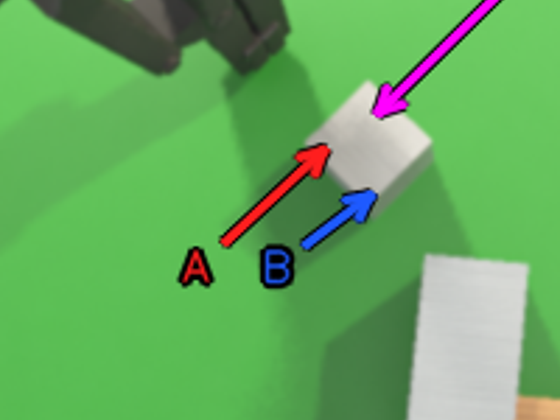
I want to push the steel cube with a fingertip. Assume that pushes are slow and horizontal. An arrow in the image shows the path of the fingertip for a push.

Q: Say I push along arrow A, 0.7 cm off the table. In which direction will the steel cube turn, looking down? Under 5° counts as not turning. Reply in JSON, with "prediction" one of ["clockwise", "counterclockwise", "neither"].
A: {"prediction": "clockwise"}
